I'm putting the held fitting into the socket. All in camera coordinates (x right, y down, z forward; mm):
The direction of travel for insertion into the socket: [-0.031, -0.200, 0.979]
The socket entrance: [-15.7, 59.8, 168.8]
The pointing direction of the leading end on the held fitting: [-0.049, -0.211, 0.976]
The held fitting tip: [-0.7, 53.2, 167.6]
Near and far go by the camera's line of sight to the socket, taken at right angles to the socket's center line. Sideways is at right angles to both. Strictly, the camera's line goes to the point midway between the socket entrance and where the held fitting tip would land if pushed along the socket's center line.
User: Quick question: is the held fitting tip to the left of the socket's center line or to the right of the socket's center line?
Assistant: Right
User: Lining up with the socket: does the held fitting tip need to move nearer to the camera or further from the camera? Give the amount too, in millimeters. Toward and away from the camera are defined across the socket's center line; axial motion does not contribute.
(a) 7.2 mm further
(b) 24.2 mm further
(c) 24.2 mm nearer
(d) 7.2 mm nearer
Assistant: a
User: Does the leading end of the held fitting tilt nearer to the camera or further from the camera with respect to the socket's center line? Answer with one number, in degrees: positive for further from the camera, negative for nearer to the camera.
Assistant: -1
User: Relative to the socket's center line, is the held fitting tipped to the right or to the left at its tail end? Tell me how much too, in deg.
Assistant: Right, 1°
